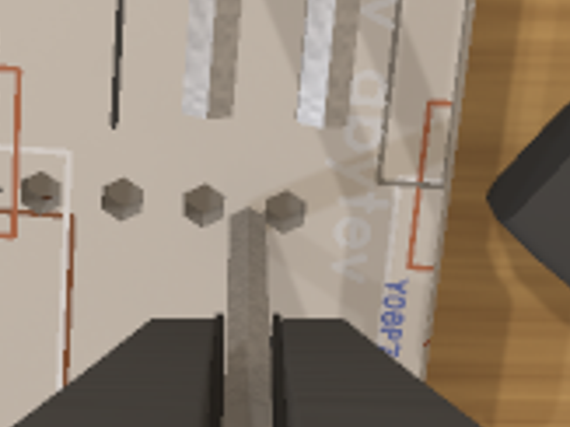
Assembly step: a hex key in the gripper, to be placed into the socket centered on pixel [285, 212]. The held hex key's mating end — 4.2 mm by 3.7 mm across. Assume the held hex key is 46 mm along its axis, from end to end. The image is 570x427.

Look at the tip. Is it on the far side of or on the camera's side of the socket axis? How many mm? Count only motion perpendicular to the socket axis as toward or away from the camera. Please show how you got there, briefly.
Tip at x=247, y=225, socket at x=285, y=212
Gap along the axis ≈ 1.3 mm
Pushed straight in, it lands at x=247, y=220
Its miss has a component of 7.3 px away from the camera
Scale that way ≈ 9.3 px/mm
Offset = 7.3 / 9.3 = 0.8 mm
=> 0.8 mm to the far side
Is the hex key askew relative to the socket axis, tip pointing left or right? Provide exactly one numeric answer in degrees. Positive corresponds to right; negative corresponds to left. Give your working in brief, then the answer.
Tip at x=247, y=225
30 mm back along its center line: x=247, y=357
If it were straight, that would be at x=247, y=339
The difference has a component of 0.3 px left
At about 12.13 px/mm, that's 0.3 / 12.13 = 0.0 mm
Its tail end leans asin(0.0 / 30) = 0° that way
=> 0
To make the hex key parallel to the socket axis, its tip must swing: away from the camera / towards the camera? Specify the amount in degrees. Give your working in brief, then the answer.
Tip at x=247, y=225
30 mm back along its center line: x=247, y=357
If it were straight, that would be at x=247, y=339
The difference has a component of 17.9 px away from the camera
At about 11.19 px/mm, that's 17.9 / 11.19 = 1.6 mm
Its tail end leans asin(1.6 / 30) = 3° that way, so its tip points towards the camera
=> 3° away
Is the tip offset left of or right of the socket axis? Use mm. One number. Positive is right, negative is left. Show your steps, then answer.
Tip at x=247, y=225, socket at x=285, y=212
Gap along the axis ≈ 1.3 mm
Pushed straight in, it lands at x=247, y=220
Its miss has a component of 37.8 px left
Scale that way ≈ 9.77 px/mm
Offset = 37.8 / 9.77 = 3.9 mm
=> -3.9
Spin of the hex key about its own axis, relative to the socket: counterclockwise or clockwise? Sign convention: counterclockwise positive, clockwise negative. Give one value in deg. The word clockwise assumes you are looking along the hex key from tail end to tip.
4
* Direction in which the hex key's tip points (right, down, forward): [0.00, -0.38, 0.93]
